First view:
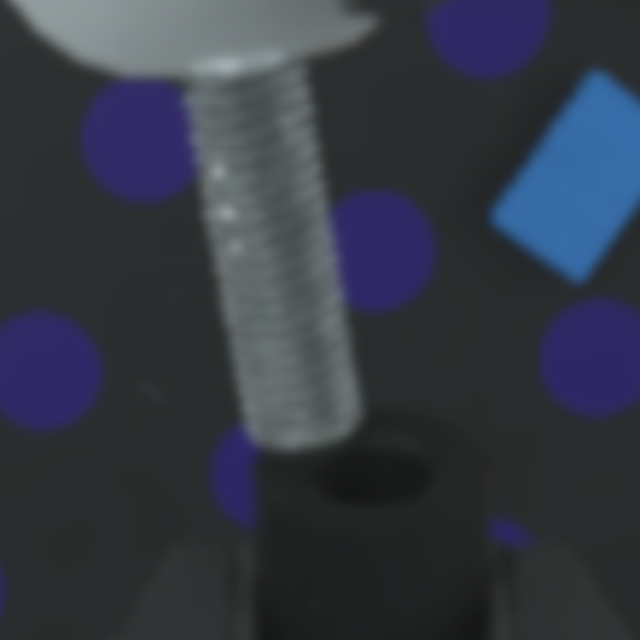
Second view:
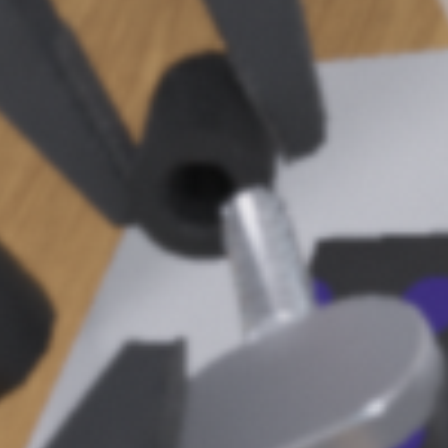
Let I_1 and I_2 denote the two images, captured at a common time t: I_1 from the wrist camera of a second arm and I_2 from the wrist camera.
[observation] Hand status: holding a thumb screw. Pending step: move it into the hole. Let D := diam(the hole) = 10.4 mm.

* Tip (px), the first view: (304, 424)
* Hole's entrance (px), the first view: (372, 467)
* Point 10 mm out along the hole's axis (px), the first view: (372, 361)
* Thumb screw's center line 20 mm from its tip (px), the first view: (266, 205)
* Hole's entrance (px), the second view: (200, 198)
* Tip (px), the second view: (257, 220)
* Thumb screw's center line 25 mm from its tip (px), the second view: (278, 314)
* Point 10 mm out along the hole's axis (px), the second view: (195, 232)
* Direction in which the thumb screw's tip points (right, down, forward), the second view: [-0.12, -0.54, 0.83]
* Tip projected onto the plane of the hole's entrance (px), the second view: (257, 217)
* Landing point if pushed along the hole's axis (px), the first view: (304, 432)
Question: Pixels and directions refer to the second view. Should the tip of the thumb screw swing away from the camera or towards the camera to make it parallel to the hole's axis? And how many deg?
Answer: 1 deg towards
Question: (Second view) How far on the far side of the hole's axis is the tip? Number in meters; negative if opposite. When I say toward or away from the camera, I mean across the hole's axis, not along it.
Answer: 0.0018
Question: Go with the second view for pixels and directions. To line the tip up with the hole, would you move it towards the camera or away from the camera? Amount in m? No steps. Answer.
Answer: 0.0018 m towards
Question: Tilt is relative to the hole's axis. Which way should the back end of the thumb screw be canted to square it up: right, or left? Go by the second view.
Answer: It should be canted left.
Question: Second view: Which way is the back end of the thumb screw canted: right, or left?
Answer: It's canted right.
